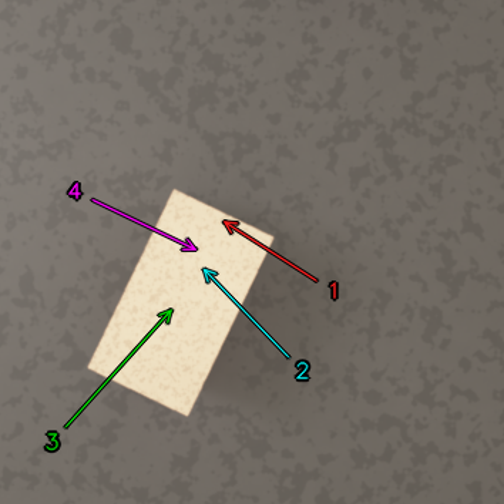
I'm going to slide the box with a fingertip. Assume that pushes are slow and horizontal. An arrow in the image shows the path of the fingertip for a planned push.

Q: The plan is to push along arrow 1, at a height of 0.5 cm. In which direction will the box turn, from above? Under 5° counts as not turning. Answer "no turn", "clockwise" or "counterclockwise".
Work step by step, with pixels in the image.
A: The push goes from [316, 280] to [224, 222].
In the image, it goes mostly left.
The center of mass is at [184, 296].
The push's line passes above the center of mass.
Pushing left, above the center of mass, turns it counterclockwise.
Answer: counterclockwise
